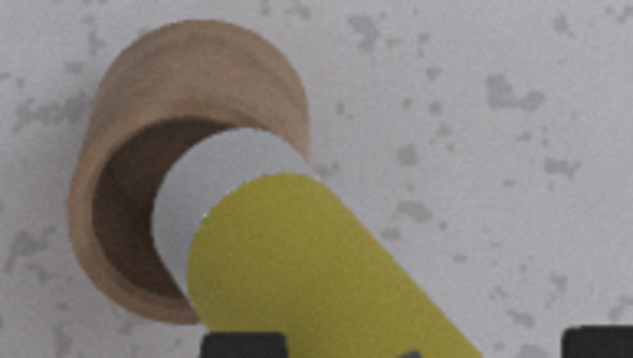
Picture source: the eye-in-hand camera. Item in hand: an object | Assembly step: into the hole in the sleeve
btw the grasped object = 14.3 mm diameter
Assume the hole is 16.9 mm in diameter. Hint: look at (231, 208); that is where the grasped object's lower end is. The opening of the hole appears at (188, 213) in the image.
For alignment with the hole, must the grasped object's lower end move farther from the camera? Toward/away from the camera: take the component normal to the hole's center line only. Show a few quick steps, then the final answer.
Leading end at (231, 208), hole at (188, 213)
Gap along the axis ≈ 3.3 mm
Pushed straight in, it lands at (233, 189)
Its miss has a component of 28.1 px closer to the camera
Scale that way ≈ 10.72 px/mm
Offset = 28.1 / 10.72 = 2.6 mm
So: yes
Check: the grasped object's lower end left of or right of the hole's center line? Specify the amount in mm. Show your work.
Leading end at (231, 208), hole at (188, 213)
Gap along the axis ≈ 3.3 mm
Pushed straight in, it lands at (233, 189)
Its miss has a component of 42.5 px right
Scale that way ≈ 11.46 px/mm
Offset = 42.5 / 11.46 = 3.7 mm
So: 3.7 mm right
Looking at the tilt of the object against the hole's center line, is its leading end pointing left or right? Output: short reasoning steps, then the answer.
Leading end at (231, 208)
20 mm back along its center line: (313, 313)
If it were straight, that would be at (219, 336)
The difference has a component of 91.4 px right
At about 13.17 px/mm, that's 91.4 / 13.17 = 6.9 mm
Its rear end leans asin(6.9 / 20) = 20° that way, so its leading end points left
So: left
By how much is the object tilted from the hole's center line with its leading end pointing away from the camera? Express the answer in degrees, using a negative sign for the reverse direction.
+5
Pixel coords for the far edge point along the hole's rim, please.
(177, 302)
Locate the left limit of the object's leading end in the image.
(151, 212)
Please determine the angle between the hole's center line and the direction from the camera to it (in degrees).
28
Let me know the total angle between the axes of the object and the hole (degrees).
21
